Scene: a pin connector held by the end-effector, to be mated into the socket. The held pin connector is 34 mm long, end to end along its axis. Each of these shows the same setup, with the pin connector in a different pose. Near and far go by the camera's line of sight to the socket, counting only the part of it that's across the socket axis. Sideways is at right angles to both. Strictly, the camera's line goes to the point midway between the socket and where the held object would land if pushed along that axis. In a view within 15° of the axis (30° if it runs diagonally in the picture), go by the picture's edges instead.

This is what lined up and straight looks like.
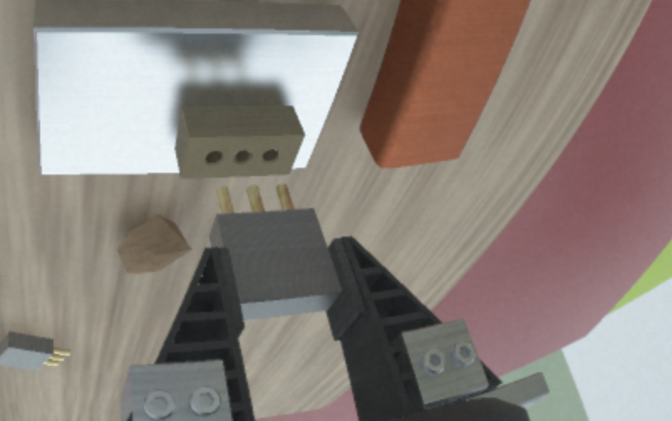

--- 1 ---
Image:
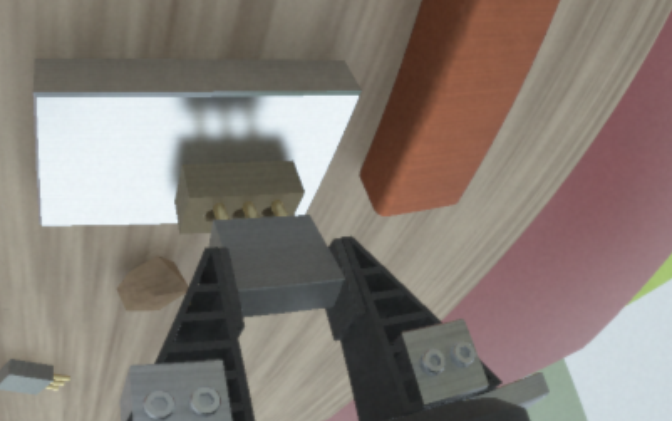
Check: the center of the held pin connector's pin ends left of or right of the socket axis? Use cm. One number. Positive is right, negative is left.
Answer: 0.20

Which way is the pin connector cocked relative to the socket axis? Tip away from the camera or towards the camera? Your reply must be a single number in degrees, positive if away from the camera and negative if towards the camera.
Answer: 14

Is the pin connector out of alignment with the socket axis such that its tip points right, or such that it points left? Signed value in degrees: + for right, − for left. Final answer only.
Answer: -6

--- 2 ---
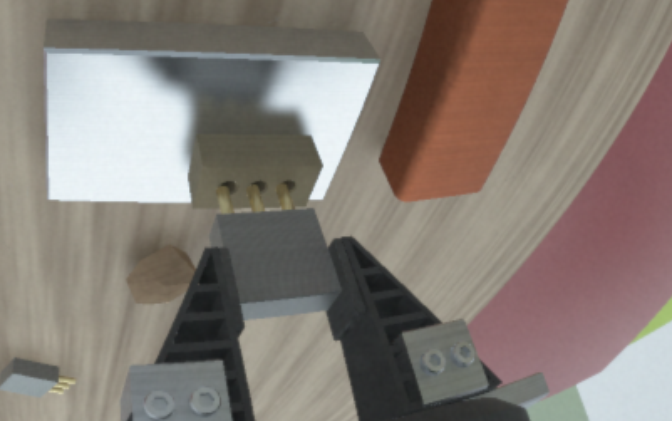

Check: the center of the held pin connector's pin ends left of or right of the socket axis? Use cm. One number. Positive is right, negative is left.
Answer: -0.15

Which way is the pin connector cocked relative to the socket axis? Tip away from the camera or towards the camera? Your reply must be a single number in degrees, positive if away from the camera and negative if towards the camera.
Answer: -3

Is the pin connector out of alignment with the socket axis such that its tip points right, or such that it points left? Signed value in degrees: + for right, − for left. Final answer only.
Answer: -1

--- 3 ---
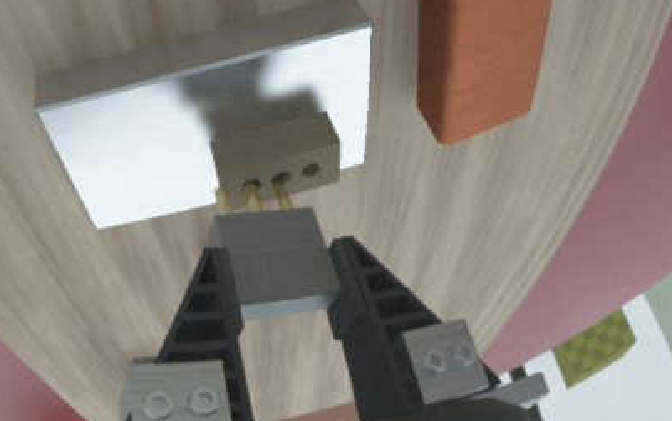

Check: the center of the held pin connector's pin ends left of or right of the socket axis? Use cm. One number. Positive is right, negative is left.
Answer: -0.85

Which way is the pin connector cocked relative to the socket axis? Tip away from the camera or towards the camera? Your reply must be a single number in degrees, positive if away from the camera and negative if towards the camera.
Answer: -2

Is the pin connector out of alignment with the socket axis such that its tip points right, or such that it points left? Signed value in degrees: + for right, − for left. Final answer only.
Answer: -1

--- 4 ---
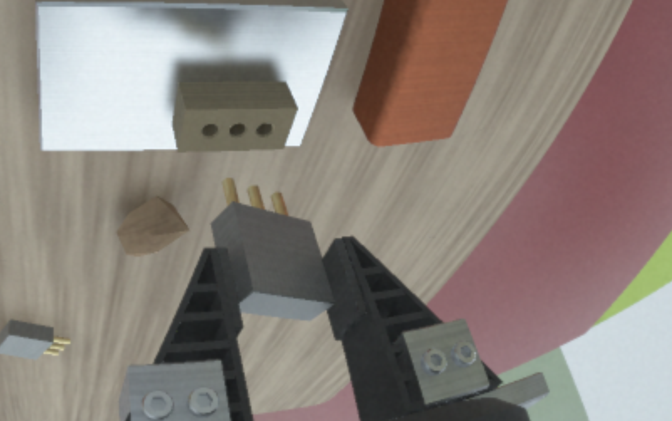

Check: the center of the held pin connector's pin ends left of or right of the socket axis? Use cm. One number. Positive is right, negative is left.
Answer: -0.08

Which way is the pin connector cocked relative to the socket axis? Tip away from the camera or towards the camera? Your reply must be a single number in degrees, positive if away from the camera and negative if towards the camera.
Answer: 0

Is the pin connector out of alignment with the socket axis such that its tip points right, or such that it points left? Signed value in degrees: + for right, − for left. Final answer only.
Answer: 1

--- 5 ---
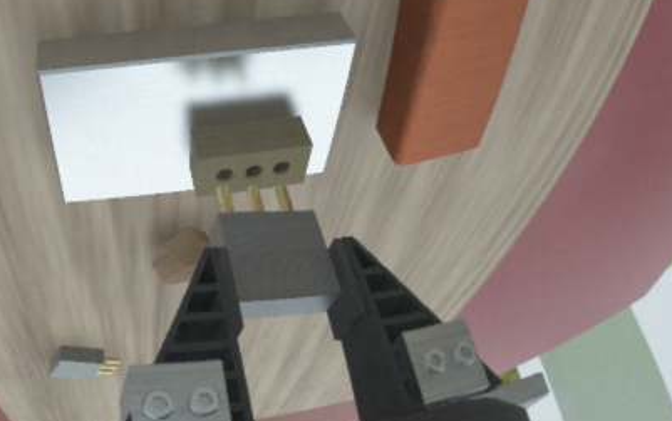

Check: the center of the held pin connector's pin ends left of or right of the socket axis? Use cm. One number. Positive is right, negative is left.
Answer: -0.17

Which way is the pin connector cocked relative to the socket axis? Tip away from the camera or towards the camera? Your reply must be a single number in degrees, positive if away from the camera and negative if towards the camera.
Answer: 0

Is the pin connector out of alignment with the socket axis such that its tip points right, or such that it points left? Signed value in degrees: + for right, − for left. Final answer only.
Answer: 0

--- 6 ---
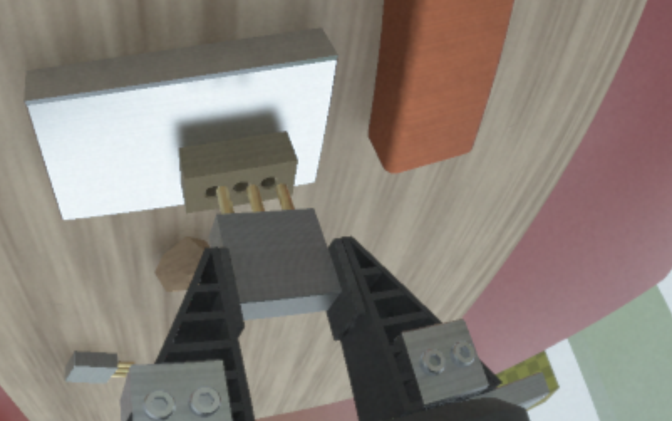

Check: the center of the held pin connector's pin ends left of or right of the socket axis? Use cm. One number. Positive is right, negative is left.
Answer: 0.27

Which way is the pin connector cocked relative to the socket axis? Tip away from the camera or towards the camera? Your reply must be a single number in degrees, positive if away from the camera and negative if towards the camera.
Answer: 0

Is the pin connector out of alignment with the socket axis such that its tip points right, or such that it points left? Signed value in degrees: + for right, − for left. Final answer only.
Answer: 0

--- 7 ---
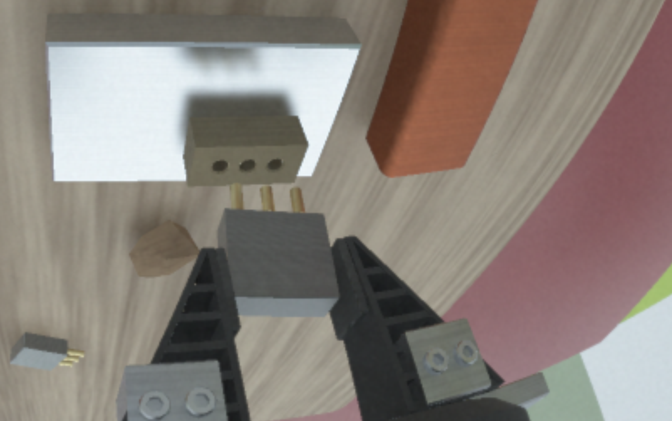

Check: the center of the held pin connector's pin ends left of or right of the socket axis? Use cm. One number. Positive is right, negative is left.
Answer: 0.30

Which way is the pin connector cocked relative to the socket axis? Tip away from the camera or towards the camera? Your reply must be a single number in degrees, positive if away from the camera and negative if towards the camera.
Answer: 3

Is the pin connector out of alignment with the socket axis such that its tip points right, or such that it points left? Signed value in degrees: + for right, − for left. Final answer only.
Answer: 6
